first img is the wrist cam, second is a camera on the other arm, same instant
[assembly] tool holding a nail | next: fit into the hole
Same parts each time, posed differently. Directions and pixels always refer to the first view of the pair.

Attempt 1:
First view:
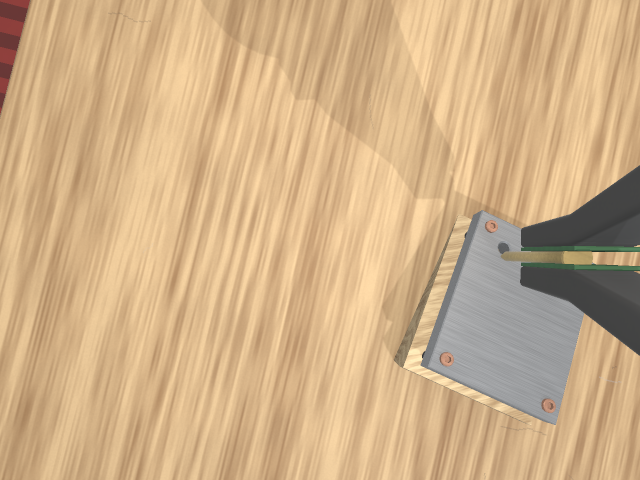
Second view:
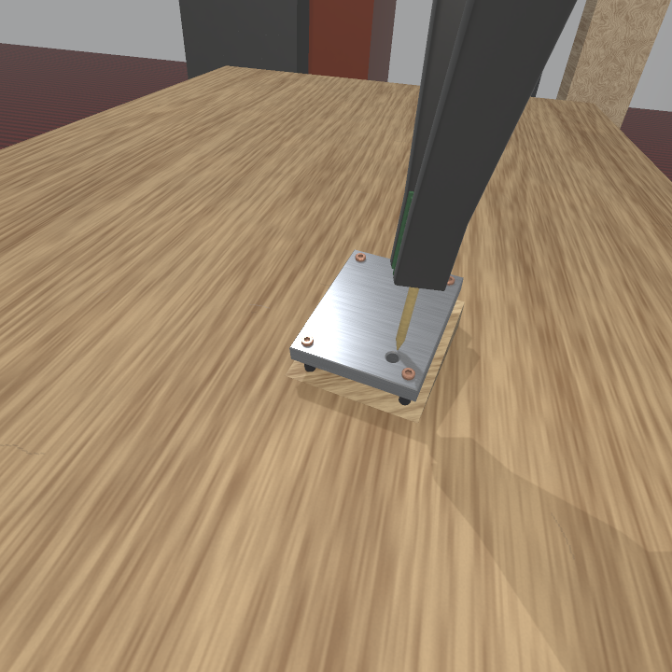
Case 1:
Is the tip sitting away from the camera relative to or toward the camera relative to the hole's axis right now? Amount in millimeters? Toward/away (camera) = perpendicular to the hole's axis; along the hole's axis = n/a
toward, 3 mm
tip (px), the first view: [501, 256]
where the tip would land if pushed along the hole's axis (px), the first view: [500, 256]
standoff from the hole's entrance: 0 mm

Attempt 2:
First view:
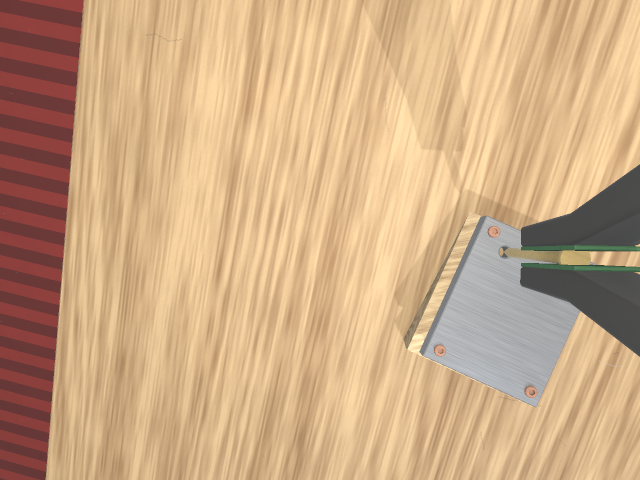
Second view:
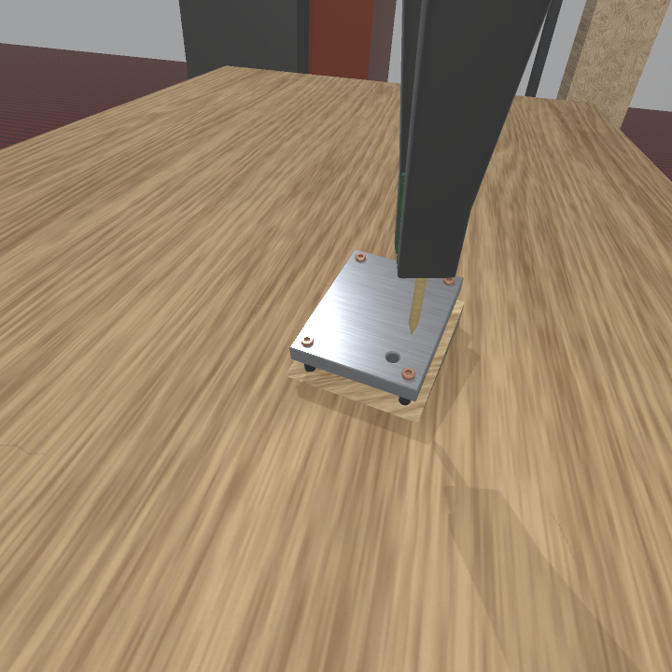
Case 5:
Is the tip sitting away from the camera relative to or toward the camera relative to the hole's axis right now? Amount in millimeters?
toward, 6 mm
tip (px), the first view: [504, 251]
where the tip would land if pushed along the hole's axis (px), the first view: [491, 251]
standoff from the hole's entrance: 14 mm

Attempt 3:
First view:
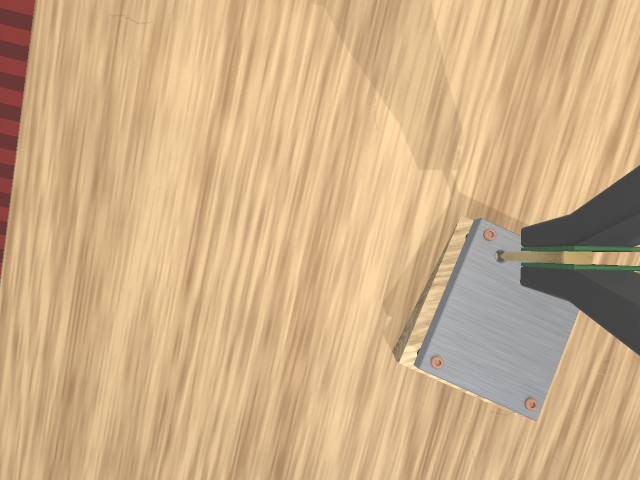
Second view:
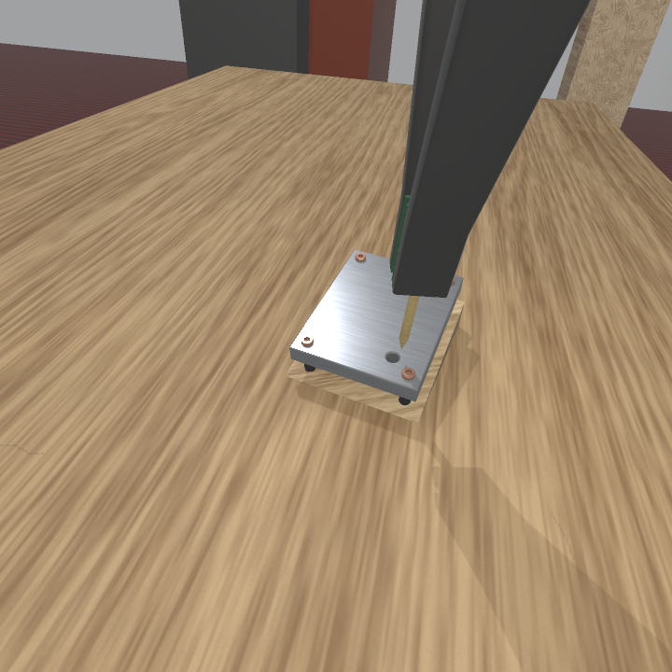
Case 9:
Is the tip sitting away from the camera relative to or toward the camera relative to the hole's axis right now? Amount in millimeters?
toward, 3 mm
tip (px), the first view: [501, 256]
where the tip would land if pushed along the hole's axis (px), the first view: [494, 256]
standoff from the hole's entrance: 5 mm

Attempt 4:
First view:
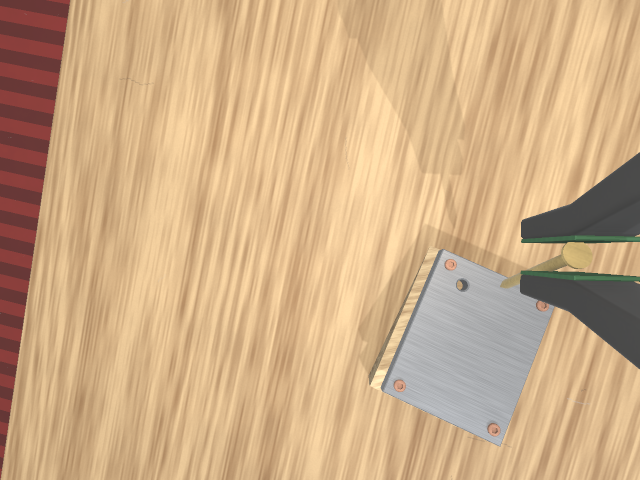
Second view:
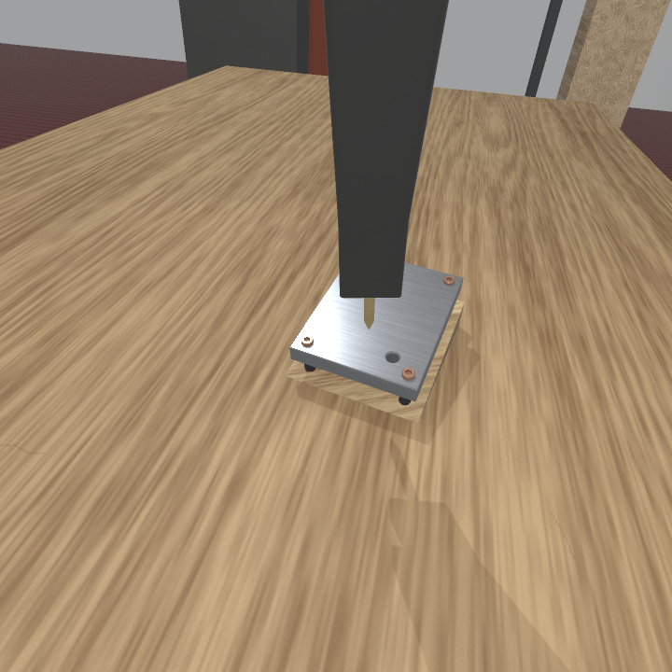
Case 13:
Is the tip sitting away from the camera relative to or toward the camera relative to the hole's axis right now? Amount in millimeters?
away, 10 mm
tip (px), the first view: [500, 286]
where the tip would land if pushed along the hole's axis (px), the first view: [484, 287]
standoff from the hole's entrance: 16 mm
